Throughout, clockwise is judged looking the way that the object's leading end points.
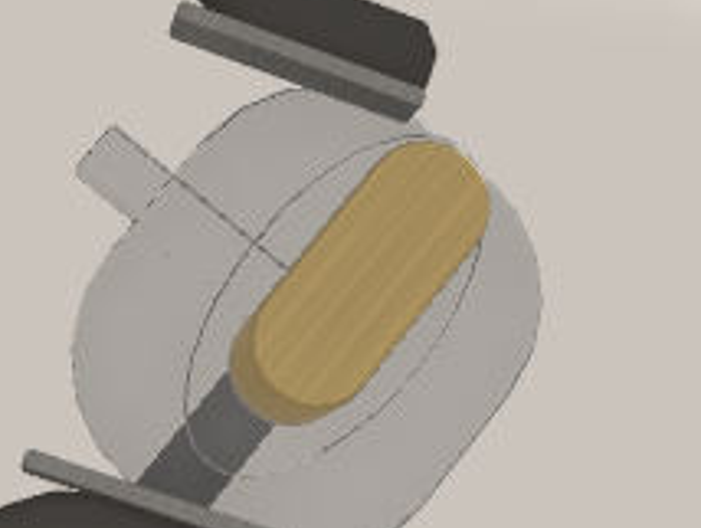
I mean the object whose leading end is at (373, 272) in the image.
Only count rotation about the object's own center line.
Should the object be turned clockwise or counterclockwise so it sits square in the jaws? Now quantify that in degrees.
Clockwise, 20.6°
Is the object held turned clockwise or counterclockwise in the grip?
Counterclockwise
